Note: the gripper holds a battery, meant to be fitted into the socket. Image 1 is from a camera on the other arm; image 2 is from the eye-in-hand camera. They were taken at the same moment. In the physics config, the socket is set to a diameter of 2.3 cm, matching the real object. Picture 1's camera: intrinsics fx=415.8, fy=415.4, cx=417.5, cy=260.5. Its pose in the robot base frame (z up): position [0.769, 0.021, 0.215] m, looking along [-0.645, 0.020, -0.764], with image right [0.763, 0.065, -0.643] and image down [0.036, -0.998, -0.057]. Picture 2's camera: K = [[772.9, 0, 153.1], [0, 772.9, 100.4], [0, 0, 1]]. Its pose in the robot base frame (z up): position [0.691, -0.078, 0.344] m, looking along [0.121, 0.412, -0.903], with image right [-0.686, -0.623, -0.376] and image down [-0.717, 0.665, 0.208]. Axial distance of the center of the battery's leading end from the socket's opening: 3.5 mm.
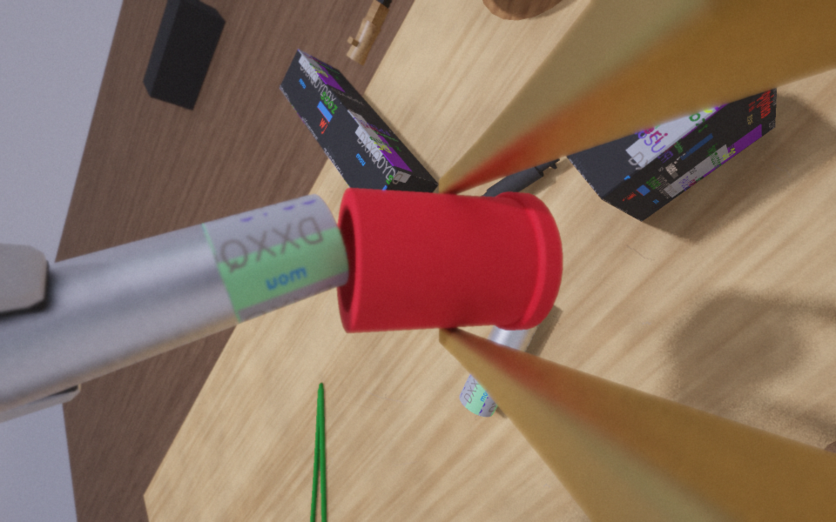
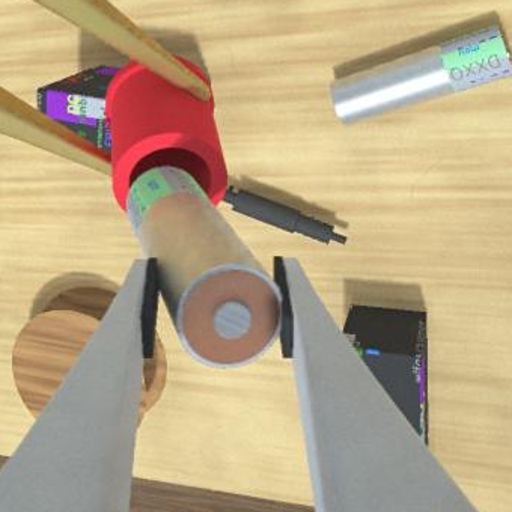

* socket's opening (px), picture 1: (346, 260)
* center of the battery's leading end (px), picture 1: (329, 239)
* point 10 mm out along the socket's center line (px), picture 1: (299, 260)
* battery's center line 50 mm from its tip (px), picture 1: (57, 327)
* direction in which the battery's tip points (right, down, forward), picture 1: [0.85, -0.32, 0.42]
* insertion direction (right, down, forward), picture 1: [0.94, 0.00, 0.33]
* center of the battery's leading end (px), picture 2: (163, 203)
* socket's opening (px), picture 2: (170, 182)
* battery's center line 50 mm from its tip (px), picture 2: (206, 275)
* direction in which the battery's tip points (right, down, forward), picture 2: [-0.17, -0.18, 0.97]
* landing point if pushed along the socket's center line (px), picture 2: (163, 195)
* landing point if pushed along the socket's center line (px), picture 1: (345, 239)

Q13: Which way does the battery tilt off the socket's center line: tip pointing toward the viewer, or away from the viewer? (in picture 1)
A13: away

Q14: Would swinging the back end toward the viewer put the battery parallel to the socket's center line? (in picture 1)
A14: no

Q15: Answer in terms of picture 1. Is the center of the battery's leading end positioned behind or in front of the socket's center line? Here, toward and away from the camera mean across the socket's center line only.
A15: behind

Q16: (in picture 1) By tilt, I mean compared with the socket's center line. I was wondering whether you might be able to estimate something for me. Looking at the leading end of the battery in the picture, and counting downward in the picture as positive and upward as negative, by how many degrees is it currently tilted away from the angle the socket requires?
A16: -19°

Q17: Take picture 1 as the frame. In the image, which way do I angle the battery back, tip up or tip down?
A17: Tip down

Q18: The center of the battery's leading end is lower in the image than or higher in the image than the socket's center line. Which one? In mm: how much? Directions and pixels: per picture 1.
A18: higher, 4.6 mm

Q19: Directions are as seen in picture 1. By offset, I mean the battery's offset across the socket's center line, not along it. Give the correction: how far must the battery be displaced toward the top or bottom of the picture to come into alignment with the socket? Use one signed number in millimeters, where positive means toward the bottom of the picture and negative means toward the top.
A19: +4.6 mm

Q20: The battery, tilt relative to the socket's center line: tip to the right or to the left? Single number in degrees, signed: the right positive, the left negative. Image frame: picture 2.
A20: -8
